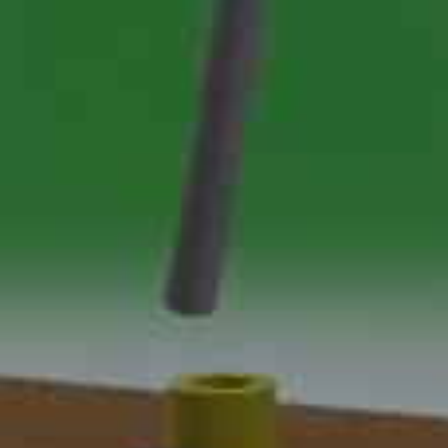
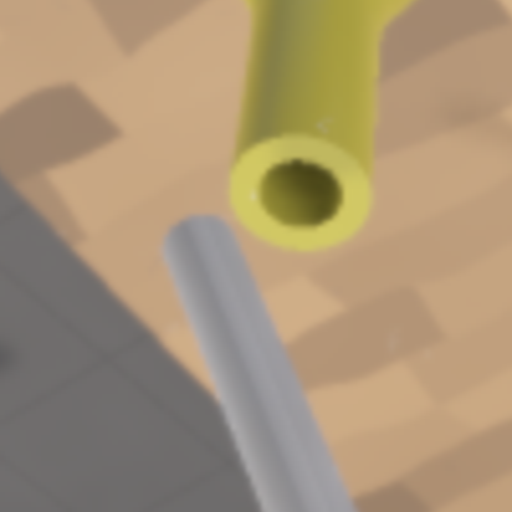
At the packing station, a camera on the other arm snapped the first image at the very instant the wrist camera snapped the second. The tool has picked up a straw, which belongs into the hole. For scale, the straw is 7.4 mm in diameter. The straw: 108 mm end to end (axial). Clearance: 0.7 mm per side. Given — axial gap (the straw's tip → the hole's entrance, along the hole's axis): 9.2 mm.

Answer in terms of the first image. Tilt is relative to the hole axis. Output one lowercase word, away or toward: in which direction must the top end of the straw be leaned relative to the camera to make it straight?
away
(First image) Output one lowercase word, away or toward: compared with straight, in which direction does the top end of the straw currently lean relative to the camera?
toward
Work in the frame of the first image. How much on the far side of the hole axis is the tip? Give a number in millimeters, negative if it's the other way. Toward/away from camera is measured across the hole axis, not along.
8.5
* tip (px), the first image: [189, 304]
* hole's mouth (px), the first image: [221, 382]
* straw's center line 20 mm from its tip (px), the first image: [211, 172]
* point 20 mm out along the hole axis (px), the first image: [220, 234]
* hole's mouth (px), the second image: [300, 194]
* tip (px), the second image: [199, 244]
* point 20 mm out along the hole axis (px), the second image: [288, 316]
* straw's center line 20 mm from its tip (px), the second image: [250, 368]
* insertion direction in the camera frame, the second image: [-0.08, -0.69, 0.72]
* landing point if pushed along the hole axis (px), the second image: [207, 190]
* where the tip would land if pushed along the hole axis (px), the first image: [189, 370]
